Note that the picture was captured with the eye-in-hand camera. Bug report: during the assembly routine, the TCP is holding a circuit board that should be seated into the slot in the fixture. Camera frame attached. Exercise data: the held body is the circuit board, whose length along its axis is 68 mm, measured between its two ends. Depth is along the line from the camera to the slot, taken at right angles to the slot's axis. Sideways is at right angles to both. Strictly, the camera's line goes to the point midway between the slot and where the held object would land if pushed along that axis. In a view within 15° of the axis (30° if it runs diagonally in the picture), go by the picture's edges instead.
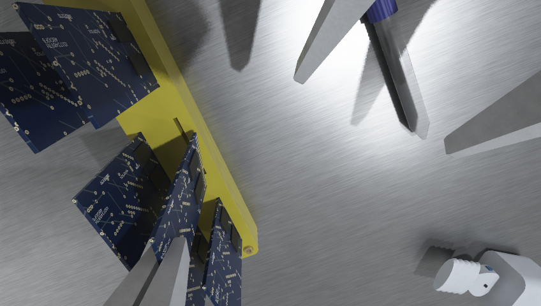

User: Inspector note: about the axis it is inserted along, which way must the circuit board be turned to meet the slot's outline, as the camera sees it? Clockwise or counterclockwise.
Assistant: counterclockwise

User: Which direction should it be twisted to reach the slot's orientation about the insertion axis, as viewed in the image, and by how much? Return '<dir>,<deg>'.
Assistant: counterclockwise,18

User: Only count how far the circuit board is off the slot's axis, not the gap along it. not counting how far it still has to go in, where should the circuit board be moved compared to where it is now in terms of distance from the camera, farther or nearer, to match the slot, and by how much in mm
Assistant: nearer, 4 mm

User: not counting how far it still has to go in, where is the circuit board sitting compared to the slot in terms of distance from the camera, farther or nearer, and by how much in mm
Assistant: farther, 4 mm

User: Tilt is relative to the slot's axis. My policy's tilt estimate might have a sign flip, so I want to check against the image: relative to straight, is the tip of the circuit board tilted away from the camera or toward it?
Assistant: The tip is tilted toward the camera.

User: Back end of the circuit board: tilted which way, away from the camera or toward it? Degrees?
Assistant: Away from the camera, 9°

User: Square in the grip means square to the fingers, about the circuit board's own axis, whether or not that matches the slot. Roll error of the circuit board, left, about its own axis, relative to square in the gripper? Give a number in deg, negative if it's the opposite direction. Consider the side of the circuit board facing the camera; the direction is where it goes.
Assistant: 1
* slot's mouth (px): (190, 147)
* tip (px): (200, 160)
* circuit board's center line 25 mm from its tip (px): (190, 190)
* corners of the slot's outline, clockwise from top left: (172, 118), (176, 117), (206, 173), (203, 174)
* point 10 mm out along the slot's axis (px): (187, 155)
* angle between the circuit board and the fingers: 7 degrees
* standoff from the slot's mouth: 3 mm
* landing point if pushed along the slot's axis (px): (201, 158)
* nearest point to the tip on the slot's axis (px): (189, 149)
